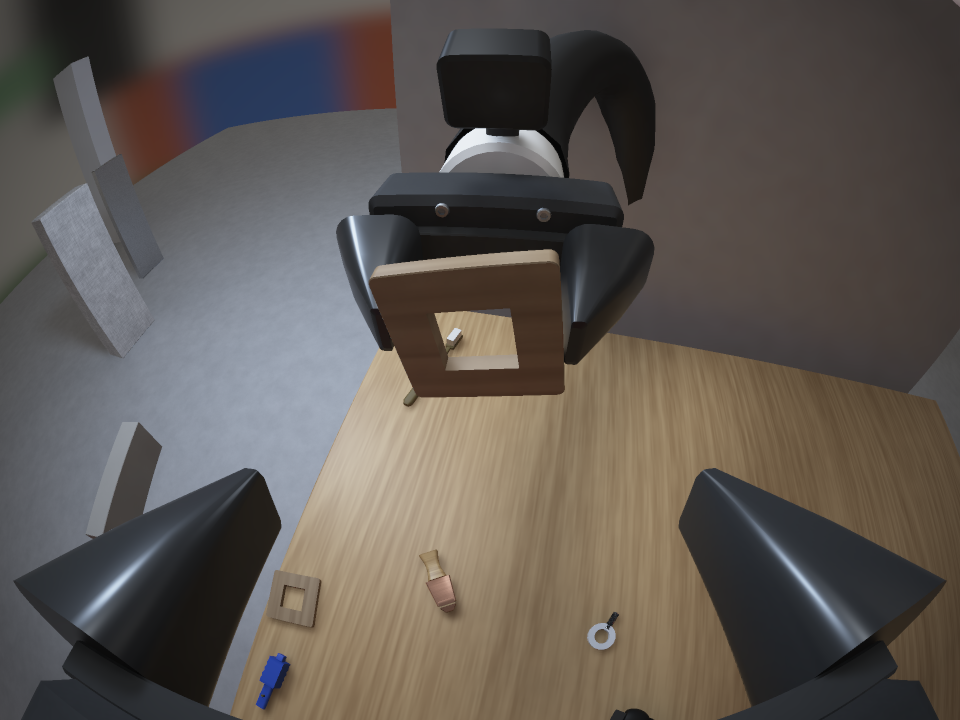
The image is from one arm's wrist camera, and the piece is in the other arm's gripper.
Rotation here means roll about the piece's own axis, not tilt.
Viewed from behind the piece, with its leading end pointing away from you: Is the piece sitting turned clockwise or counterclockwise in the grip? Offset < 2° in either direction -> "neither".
clockwise
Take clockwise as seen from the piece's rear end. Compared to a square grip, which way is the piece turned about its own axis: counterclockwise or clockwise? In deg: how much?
clockwise, 9.2°
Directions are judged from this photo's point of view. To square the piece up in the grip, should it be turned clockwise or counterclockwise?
clockwise
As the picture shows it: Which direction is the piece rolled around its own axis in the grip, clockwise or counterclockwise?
counterclockwise
